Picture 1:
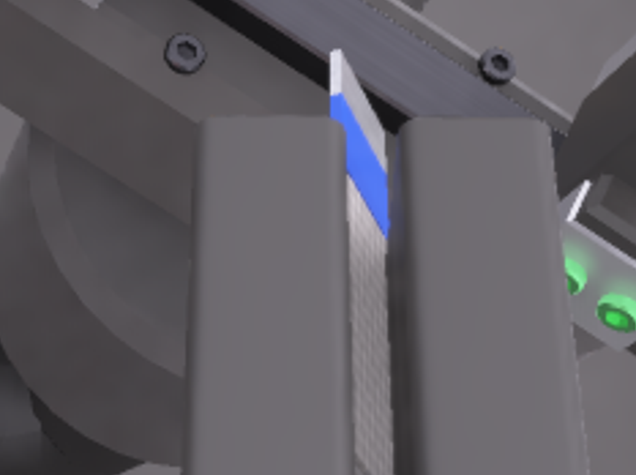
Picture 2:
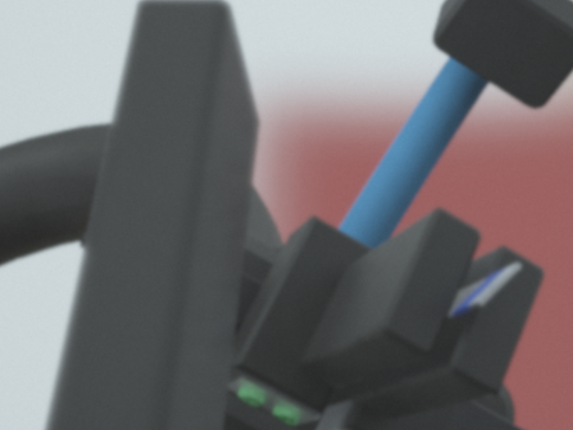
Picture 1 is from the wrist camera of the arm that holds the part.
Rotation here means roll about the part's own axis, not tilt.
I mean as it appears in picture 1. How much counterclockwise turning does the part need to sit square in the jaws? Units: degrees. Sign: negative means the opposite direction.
-22.0
